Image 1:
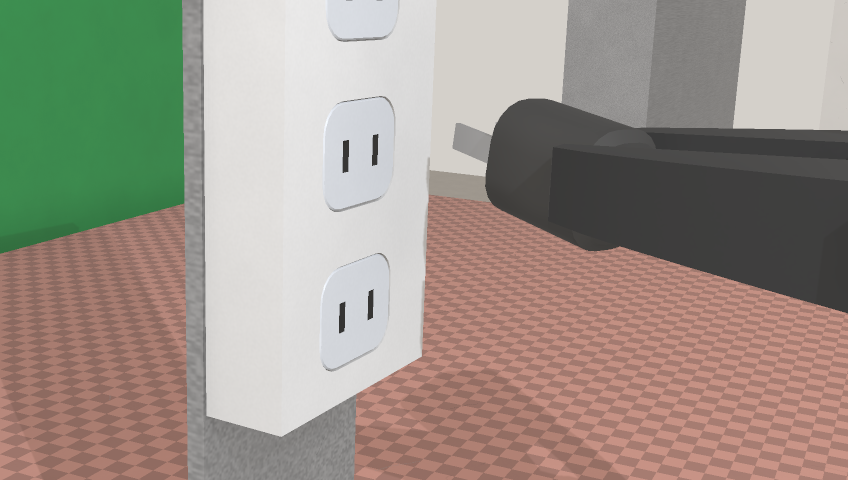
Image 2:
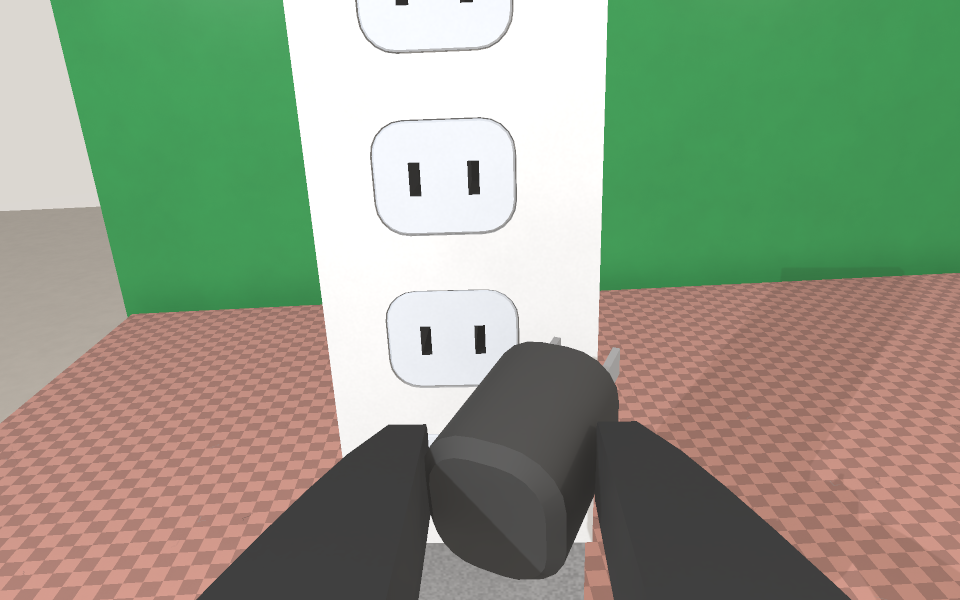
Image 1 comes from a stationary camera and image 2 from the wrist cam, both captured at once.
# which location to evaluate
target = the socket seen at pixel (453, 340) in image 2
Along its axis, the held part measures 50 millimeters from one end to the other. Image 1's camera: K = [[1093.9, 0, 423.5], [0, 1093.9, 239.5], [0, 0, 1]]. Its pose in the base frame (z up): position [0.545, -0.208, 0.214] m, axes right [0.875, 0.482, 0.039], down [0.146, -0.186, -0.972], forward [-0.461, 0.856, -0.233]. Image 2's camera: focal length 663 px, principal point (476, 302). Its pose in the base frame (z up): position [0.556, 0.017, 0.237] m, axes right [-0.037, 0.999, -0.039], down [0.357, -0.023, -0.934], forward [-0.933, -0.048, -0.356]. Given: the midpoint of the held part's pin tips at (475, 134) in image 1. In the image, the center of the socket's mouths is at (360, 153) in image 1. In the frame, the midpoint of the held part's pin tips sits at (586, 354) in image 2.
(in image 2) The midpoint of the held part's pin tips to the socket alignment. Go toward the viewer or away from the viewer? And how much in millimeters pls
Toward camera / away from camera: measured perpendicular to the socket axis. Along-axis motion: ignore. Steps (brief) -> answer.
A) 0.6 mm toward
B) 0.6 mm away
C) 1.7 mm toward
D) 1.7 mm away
Image 2: tip at (586, 354), socket at (453, 340)
Image 1: tip at (475, 134), socket at (360, 153)
Let g be the gap along the axis, d the offset away from image 2's camera, and s the offset to the right in image 2
s ≈ 29.5 mm
In image 2 it looks -1.7 mm out along the axis: 0.41 g + 0.89 d - 0.21 s = -1.7
In image 1 it looks 27.4 mm out along the axis: 0.85 g + 0.11 d + 0.51 s = 27.4
Solving: g = 14.8 mm, d = -1.7 mm
=> D

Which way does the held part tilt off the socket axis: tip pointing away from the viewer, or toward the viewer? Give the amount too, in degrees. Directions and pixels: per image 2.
toward, 7°

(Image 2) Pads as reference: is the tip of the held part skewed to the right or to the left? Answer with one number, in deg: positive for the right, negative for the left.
24

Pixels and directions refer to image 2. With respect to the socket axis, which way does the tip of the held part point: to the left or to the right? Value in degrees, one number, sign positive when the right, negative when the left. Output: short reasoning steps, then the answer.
Tip at (586, 354)
30 mm back along its center line: (534, 440)
If it were straight, that would be at (608, 430)
The difference has a component of 72.0 px to the left
At about 5.86 px/mm, that's 72.0 / 5.86 = 12.3 mm
Its rear end leans asin(12.3 / 30) = 24° that way, so its tip points to the right
=> 24
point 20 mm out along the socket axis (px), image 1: (437, 162)
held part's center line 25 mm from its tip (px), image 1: (543, 162)
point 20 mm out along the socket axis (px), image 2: (446, 379)
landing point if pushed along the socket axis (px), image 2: (579, 326)
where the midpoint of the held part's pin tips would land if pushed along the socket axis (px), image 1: (423, 128)
